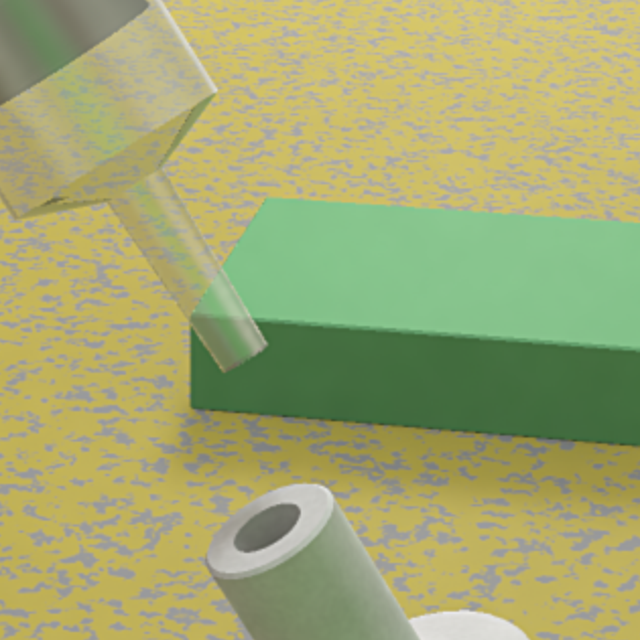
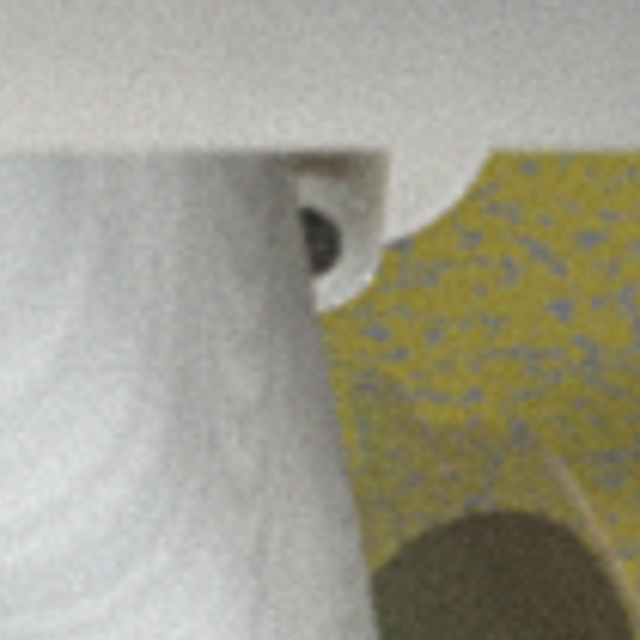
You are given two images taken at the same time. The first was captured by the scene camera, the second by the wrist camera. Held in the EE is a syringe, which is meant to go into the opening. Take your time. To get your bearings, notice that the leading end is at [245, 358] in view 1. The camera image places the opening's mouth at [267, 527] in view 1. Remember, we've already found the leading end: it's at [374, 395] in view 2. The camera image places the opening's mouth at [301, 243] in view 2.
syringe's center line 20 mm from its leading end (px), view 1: [125, 170]
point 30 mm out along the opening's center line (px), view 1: [99, 261]
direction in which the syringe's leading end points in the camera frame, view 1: [0.53, 0.83, 0.15]
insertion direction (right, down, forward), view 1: [0.47, 0.76, 0.45]
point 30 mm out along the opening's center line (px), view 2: [267, 459]
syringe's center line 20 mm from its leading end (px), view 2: [440, 535]
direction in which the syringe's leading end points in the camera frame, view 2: [-0.31, -0.67, 0.68]
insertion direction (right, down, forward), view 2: [0.00, -0.72, 0.69]
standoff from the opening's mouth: 0.013 m
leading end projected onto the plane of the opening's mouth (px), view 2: [383, 309]
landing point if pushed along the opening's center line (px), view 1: [310, 464]
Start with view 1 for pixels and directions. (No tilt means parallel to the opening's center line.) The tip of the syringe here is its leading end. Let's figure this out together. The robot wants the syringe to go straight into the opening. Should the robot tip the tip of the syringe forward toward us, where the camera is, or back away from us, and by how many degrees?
Back away from us, 18.1 degrees.
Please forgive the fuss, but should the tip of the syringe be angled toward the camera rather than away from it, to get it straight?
No
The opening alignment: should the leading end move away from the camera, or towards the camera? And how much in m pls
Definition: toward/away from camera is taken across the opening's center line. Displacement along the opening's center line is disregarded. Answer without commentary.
0.006 m towards
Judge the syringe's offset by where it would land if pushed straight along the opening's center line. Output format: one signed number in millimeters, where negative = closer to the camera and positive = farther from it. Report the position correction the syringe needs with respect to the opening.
-6
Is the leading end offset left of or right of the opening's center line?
right
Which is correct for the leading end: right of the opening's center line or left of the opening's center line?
right
